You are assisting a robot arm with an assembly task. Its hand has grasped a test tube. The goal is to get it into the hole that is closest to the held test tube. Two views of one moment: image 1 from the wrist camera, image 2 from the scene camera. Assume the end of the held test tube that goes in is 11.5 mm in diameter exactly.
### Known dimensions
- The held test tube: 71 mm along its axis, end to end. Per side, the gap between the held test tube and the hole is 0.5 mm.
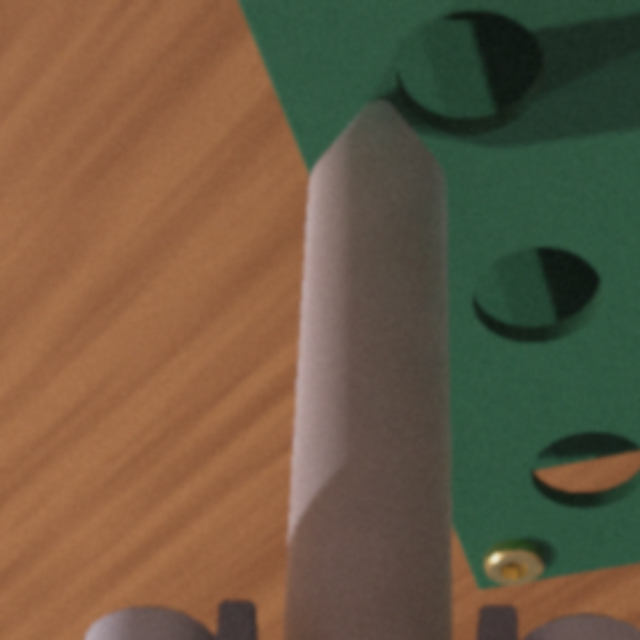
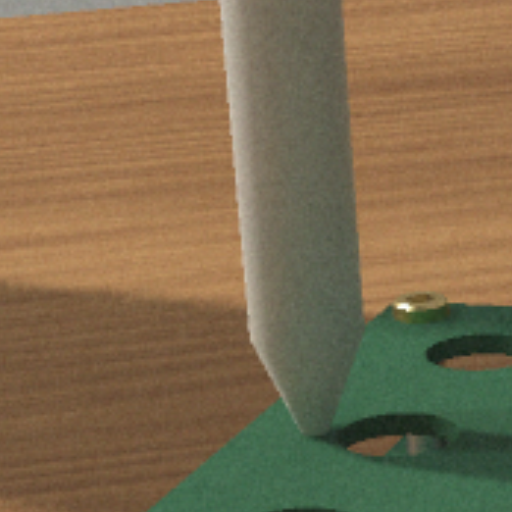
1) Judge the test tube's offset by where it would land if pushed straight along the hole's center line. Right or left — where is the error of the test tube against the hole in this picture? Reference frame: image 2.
Left
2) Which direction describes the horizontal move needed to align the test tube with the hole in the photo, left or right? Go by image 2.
Right
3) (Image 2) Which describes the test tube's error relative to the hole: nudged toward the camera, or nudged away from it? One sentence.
It's nudged away from the camera.
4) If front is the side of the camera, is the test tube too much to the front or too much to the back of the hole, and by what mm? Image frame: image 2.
Too much to the back, 2 mm.
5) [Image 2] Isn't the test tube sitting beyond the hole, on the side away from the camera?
Yes
